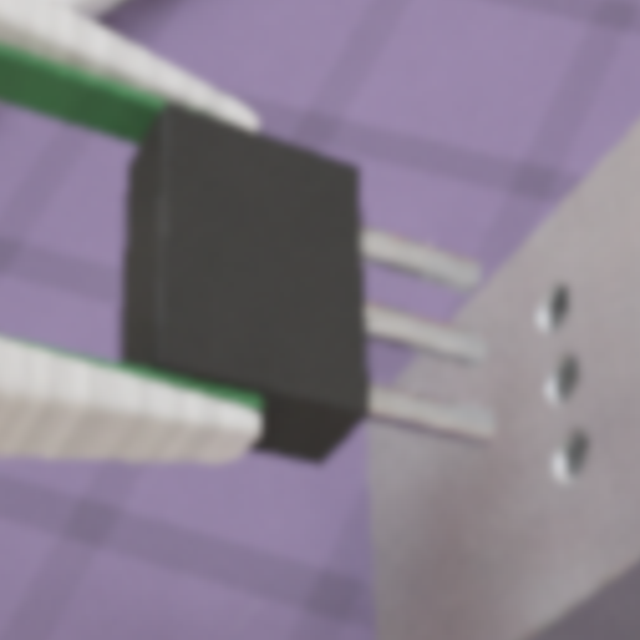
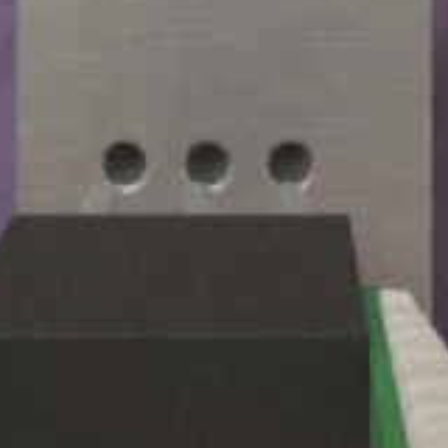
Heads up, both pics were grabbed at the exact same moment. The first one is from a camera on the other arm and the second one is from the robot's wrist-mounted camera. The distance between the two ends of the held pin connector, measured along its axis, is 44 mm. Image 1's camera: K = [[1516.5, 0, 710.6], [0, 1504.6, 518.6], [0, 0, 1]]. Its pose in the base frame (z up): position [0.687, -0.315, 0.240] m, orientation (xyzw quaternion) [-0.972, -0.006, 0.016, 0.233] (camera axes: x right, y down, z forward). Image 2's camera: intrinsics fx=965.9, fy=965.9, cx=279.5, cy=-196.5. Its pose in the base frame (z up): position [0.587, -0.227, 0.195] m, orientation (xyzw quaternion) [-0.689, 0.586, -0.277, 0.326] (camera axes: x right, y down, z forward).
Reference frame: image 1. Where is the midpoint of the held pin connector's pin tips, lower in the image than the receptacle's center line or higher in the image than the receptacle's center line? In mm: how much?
0.6 mm higher

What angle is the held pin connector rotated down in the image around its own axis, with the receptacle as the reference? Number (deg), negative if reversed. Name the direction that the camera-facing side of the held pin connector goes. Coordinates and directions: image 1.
0.0
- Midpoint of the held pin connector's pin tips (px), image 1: (478, 351)
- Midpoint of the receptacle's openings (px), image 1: (562, 379)
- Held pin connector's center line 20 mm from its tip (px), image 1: (335, 311)
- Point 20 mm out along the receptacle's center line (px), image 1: (430, 342)
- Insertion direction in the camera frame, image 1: [0.78, 0.18, 0.59]
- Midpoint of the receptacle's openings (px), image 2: (206, 166)
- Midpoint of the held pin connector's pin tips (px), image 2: (197, 200)
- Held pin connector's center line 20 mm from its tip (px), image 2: (181, 275)
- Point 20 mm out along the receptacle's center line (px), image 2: (194, 226)
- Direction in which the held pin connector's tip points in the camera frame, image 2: [0.00, 0.00, 1.00]
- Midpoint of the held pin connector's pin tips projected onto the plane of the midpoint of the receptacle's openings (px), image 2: (204, 162)
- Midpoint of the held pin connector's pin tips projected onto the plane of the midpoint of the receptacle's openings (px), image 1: (564, 375)
